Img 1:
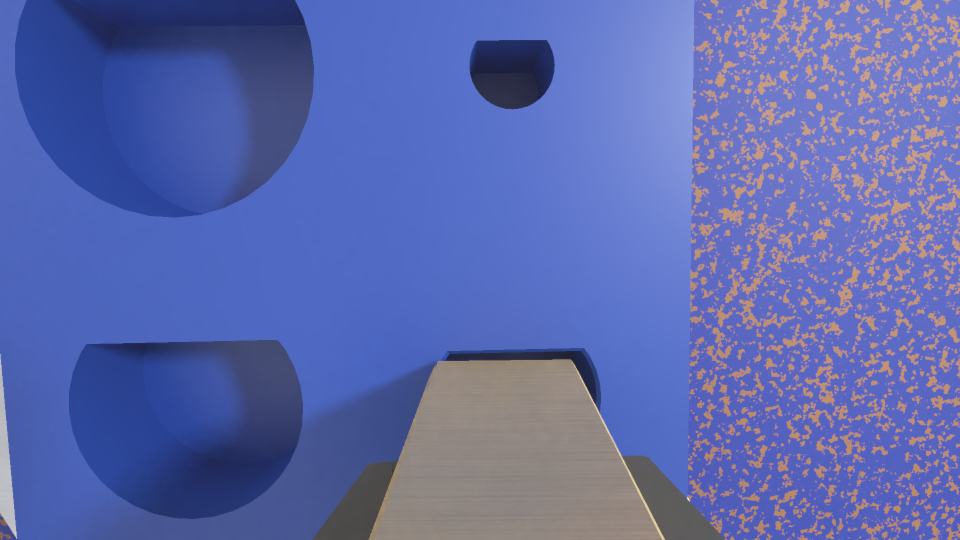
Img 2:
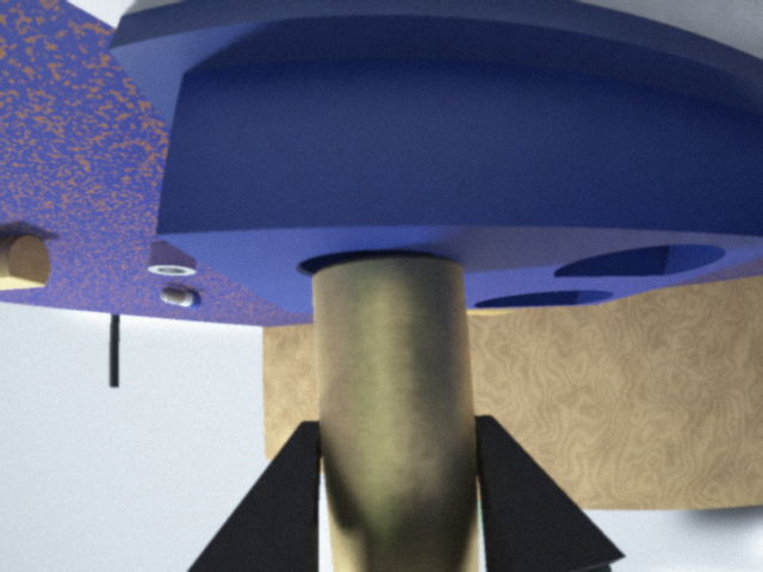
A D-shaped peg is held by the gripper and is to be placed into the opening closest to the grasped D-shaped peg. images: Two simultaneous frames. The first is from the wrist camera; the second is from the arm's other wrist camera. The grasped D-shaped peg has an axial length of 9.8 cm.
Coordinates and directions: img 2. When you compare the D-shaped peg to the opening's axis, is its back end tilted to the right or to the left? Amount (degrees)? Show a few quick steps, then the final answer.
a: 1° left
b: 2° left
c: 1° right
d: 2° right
Tip at (387, 272)
50 mm back along its center line: (399, 454)
If it were straight, that would be at (391, 454)
The difference has a component of 7.7 px to the right
At about 3.72 px/mm, that's 7.7 / 3.72 = 2.1 mm
Its back end leans asin(2.1 / 50) = 2° that way, so its tip points to the left
Answer: d
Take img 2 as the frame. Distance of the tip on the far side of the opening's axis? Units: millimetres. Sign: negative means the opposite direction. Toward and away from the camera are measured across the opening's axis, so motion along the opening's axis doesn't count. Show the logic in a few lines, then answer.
Img 2: tip at (387, 272), opening at (376, 269)
Img 1: tip at (504, 403), opening at (516, 399)
Let g be the gap along the axis, d the offset away from img 2's camera, and s the offset to the right in img 2
s ≈ 3.1 mm
In img 2 it looks 0.8 mm out along the axis: 0.98 g + 0.2 d = 0.8
In img 1 it looks 0.2 mm out along the axis: 0.31 g - 0.93 d - 0.19 s = 0.2
Solving: g = 0.9 mm, d = -0.5 mm
Answer: -0.5
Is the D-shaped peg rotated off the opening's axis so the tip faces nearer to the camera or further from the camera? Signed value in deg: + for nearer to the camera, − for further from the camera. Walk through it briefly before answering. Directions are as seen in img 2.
If it were straight, the D-shaped peg would be seen about 79° from end-on
It's seen about 78° from end-on
Its back end leans 79 - 78 = 1° nearer to the camera, so its tip points further from the camera
Answer: -1
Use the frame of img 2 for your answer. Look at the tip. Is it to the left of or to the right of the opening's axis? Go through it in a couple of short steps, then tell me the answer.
Tip at (387, 272), opening at (376, 269)
Gap along the axis ≈ 1.0 mm
Pushed straight in, it lands at (387, 268)
Its miss has a component of 11.2 px to the right
Scale that way ≈ 3.63 px/mm
Offset = 11.2 / 3.63 = 3.1 mm
Answer: Right
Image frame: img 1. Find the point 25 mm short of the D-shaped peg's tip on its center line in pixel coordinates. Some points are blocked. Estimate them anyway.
(507, 441)
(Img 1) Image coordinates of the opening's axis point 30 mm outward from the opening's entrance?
(527, 444)
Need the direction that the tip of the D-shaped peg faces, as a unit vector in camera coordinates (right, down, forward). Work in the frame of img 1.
[0.01, -0.10, 0.99]
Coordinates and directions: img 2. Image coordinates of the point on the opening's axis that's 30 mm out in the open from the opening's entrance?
(378, 378)
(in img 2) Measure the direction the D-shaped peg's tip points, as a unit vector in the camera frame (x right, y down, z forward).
[-0.06, -0.98, 0.17]
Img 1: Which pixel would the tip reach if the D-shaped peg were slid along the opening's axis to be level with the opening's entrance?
(504, 402)
